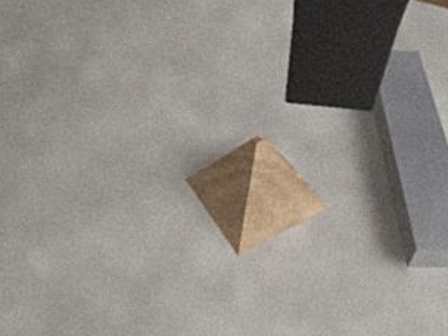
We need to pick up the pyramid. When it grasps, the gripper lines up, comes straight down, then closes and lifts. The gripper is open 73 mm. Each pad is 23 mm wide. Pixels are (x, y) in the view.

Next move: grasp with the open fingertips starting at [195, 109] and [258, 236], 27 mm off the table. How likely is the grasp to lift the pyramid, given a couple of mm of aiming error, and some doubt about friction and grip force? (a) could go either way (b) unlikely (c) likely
a
